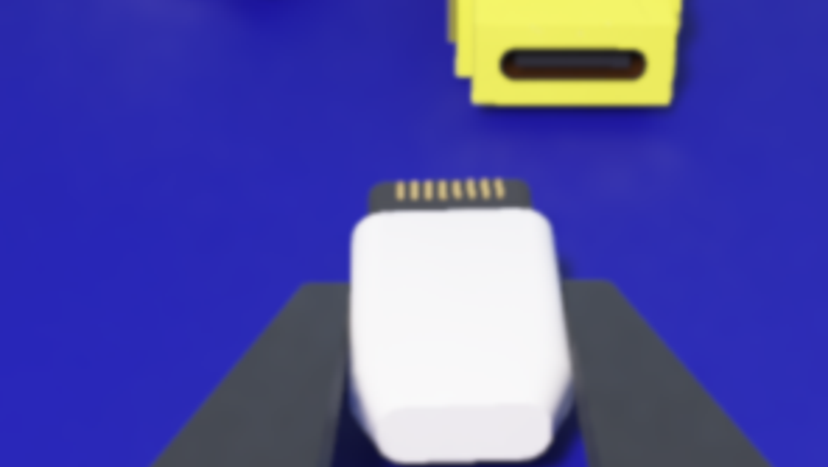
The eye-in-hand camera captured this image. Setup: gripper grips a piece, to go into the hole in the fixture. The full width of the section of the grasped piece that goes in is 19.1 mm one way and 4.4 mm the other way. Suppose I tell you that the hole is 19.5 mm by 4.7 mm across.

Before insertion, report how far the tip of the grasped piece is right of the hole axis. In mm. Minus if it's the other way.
-17
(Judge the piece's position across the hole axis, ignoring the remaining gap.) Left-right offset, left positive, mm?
17 mm
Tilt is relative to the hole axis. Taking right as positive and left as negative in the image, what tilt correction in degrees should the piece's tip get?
1.7°
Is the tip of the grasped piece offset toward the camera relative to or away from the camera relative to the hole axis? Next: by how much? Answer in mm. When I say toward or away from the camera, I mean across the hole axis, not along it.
2 mm toward
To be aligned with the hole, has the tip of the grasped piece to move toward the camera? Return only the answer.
no
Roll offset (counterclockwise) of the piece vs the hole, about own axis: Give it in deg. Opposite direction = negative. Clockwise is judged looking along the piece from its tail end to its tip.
1.1
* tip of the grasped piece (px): x=449, y=195
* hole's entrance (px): x=573, y=64
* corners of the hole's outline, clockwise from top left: x=501, y=48, x=646, y=49, x=643, y=80, x=500, y=79
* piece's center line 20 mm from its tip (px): x=455, y=294
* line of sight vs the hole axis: 28.4°
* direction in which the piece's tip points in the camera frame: [-0.03, -0.55, 0.84]
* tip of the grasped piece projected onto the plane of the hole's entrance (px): x=449, y=60
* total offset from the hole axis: 17 mm
